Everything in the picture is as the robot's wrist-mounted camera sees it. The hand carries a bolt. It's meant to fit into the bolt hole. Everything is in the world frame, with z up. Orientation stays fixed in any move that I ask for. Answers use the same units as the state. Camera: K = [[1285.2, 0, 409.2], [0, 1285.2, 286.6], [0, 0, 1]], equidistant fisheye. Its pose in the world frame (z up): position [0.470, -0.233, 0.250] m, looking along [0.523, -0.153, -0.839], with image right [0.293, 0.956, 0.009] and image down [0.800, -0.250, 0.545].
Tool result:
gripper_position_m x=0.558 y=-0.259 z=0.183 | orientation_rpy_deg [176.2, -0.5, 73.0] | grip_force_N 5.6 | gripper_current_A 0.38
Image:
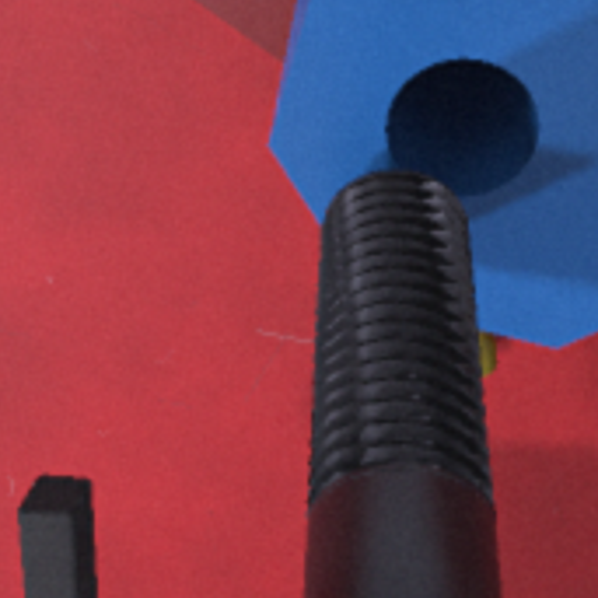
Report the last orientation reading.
[176.2, -0.5, 73.0]
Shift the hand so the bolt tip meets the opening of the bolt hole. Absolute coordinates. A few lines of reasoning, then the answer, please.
Now at x=0.558 y=-0.259 z=0.183
Move by x=-0.007 y=0.012 z=-0.009
x: 0.558 - 0.007 = 0.551
y: -0.259 + 0.012 = -0.247
z: 0.183 - 0.009 = 0.174
So: x=0.551 y=-0.247 z=0.174
